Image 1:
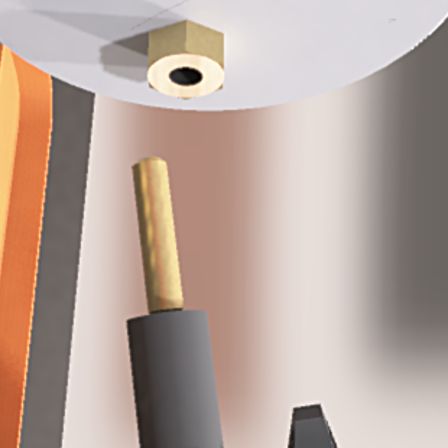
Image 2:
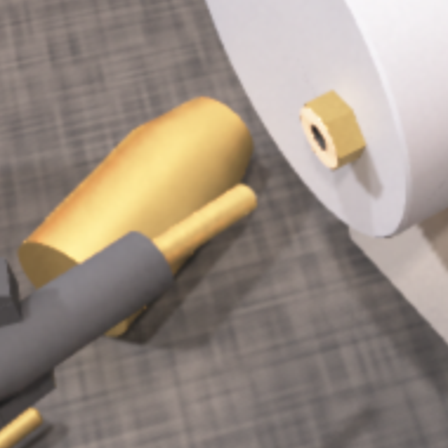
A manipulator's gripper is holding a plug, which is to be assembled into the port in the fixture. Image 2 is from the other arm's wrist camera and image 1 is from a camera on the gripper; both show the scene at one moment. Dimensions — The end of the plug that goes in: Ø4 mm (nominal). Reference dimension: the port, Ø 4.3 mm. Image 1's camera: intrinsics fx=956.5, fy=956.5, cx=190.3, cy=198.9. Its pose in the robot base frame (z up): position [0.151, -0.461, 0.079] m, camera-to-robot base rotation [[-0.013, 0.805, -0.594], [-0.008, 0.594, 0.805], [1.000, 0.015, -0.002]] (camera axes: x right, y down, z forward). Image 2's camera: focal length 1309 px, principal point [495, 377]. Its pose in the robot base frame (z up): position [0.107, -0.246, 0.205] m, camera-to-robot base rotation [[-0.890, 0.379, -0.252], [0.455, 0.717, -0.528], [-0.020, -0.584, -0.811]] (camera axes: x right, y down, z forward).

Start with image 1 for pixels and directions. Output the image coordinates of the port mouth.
[185, 76]

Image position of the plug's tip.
[148, 160]

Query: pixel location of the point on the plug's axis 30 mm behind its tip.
[179, 426]

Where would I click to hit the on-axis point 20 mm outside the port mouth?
[182, 226]

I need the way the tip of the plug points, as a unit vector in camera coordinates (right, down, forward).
[-0.12, -0.97, 0.21]

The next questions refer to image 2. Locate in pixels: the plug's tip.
[249, 195]

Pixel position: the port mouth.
[319, 137]

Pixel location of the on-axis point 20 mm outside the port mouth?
[192, 202]

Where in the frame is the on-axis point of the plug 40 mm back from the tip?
[10, 351]

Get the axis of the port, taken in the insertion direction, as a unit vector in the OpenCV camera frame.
[0.80, -0.49, 0.34]

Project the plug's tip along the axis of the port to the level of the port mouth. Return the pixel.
[321, 157]

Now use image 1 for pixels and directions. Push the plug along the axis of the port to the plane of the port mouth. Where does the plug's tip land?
[151, 74]

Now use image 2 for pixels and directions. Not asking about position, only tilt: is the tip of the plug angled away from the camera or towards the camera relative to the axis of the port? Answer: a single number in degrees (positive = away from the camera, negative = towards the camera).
16

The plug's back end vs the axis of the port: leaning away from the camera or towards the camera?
towards

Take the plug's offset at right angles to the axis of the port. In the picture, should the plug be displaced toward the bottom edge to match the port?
No

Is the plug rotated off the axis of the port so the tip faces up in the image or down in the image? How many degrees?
up, 5 degrees

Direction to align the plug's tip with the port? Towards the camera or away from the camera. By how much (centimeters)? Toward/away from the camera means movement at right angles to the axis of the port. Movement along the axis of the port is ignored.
towards, 0.3 cm
